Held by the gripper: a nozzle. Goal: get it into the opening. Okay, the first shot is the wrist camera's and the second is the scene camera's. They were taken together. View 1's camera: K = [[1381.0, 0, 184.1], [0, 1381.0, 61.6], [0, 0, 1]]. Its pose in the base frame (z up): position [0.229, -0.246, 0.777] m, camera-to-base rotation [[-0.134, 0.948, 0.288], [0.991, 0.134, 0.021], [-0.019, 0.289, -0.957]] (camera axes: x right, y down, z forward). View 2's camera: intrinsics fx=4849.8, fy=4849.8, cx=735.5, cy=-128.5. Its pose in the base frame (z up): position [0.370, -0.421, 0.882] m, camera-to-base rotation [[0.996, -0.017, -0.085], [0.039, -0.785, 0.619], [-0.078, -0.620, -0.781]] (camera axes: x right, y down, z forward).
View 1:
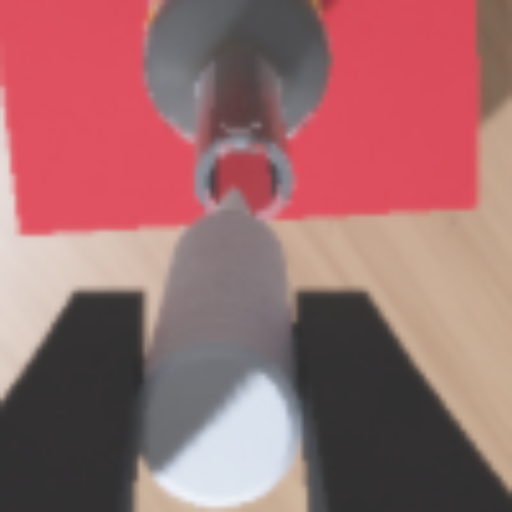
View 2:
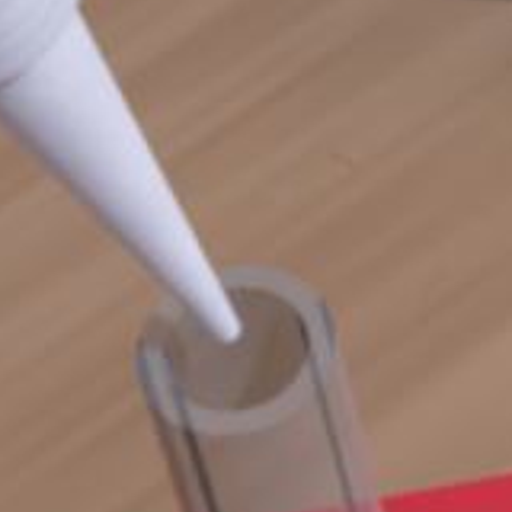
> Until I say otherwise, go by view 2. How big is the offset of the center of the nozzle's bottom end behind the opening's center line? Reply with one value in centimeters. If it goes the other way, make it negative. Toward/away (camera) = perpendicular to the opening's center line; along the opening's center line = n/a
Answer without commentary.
-0.1
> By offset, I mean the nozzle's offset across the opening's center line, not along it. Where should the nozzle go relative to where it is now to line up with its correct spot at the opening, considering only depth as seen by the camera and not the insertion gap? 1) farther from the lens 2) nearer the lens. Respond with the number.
1
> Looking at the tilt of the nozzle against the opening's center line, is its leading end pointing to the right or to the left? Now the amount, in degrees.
12° right
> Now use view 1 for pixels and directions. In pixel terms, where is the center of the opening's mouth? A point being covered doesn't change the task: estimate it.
(243, 181)
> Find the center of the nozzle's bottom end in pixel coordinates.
(234, 194)
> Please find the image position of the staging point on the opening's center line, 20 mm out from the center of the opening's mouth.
(247, 237)
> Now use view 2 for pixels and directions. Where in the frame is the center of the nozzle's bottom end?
(227, 330)
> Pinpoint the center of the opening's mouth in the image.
(235, 348)
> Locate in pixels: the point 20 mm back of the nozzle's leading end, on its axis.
(124, 190)
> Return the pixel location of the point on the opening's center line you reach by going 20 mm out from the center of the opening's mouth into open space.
(190, 193)
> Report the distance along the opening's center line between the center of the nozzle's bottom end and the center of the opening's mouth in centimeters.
0.5 cm
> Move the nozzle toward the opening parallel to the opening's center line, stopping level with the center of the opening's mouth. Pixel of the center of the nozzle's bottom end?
(237, 365)
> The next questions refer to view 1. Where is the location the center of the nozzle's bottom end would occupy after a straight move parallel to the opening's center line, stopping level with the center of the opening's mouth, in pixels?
(233, 182)
